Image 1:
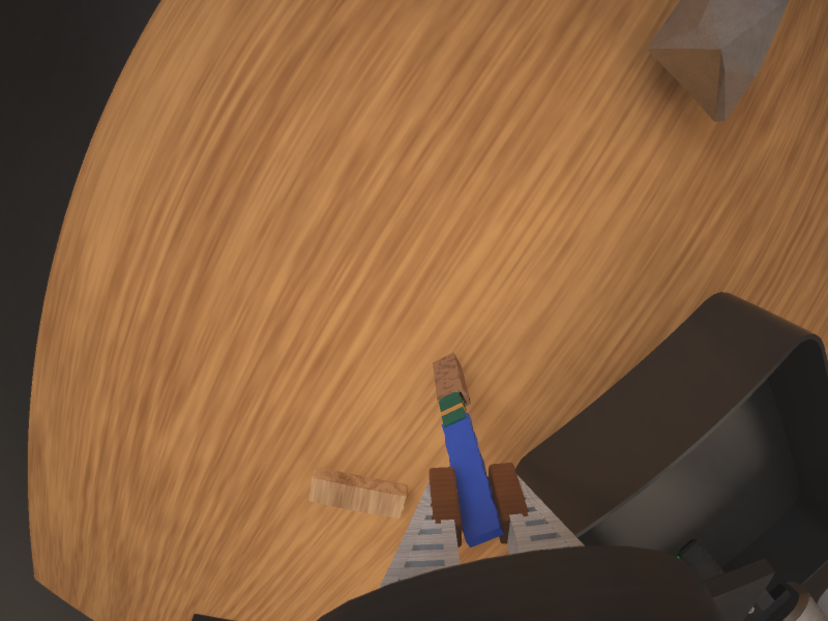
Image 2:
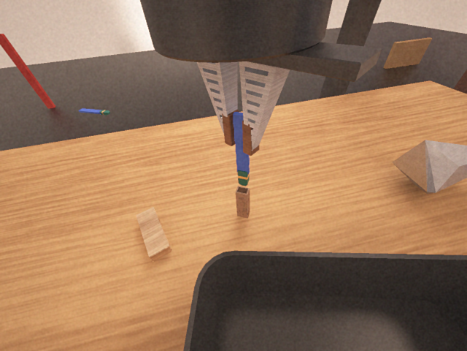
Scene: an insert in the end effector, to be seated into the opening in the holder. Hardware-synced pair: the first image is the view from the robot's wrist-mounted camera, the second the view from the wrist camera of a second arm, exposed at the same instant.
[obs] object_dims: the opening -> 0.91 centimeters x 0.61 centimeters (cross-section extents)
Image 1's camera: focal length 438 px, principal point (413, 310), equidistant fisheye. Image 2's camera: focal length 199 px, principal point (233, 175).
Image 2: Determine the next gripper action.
Tilt the insert's tail end 4° further from the camera, pivoting on its tip. Shift the insert 1 mm to the left and 4 mm nearer to the camera. Then guide it straight in.

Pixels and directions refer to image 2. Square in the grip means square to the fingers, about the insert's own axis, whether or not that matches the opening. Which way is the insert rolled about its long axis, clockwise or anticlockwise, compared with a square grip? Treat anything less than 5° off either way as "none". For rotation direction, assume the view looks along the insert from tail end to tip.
anticlockwise
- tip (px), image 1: (450, 397)
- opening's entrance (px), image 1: (454, 402)
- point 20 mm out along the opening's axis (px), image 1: (459, 428)
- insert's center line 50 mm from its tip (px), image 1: (471, 481)
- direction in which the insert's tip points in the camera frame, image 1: [-0.06, -0.34, 0.94]
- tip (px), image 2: (243, 184)
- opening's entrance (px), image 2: (242, 190)
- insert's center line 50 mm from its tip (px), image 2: (242, 141)
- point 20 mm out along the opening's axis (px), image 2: (241, 174)
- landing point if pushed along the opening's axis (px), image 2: (243, 186)
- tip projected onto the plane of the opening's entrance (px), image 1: (449, 393)

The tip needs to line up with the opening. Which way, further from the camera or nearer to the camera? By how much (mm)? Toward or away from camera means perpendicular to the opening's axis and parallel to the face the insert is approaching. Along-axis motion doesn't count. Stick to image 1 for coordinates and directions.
further, 4 mm

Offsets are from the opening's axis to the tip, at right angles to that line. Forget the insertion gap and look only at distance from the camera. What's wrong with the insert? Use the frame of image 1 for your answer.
Too close to the camera.
